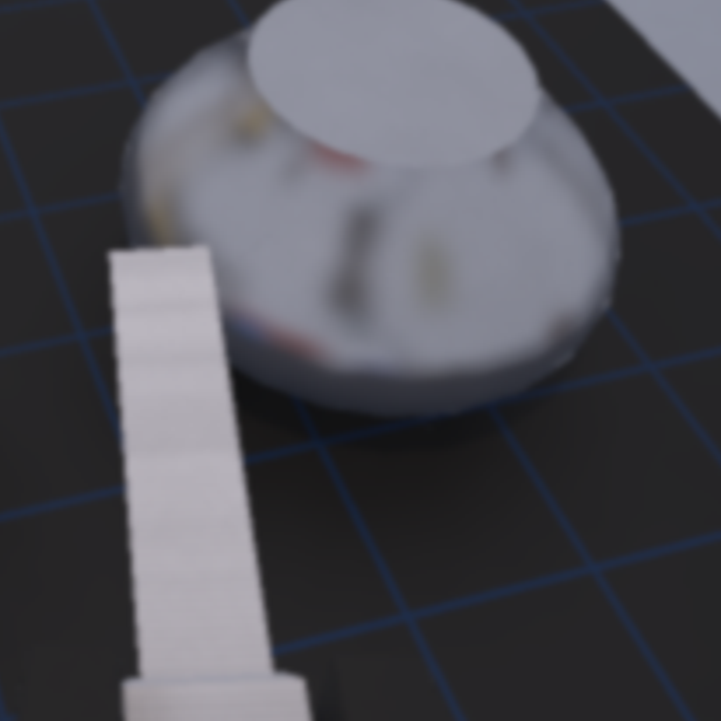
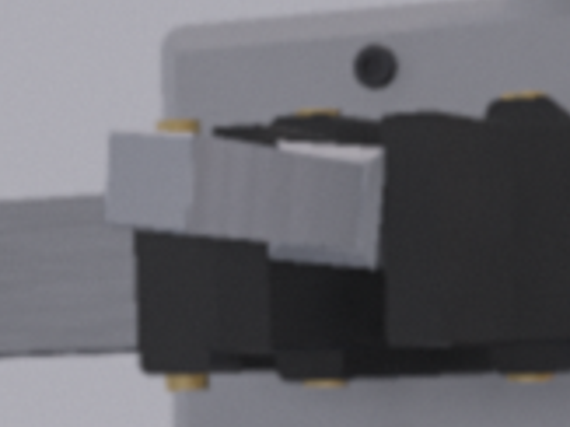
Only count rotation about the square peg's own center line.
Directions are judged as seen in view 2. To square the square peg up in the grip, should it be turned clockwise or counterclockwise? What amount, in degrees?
7° counterclockwise
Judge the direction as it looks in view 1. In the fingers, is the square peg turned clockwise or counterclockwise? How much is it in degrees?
7° counterclockwise
